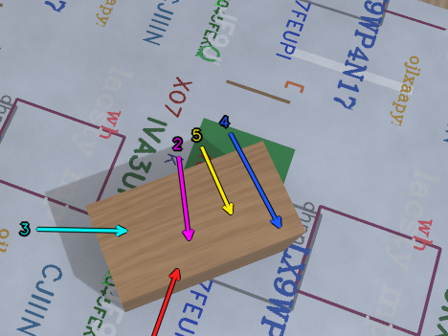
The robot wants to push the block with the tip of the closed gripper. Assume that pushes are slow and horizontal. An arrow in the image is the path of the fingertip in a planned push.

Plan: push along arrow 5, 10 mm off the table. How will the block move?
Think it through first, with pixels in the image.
The push goes from (202, 147) to (230, 212).
In the image, it goes mostly down.
The center of mass is at (191, 229). Projected to the push's height, it's at (189, 235).
The push's line passes right of the center of mass.
Pushing down, right of the center of mass, turns it clockwise.
Answer: It slides, and turns clockwise by about 30° (seen from above).
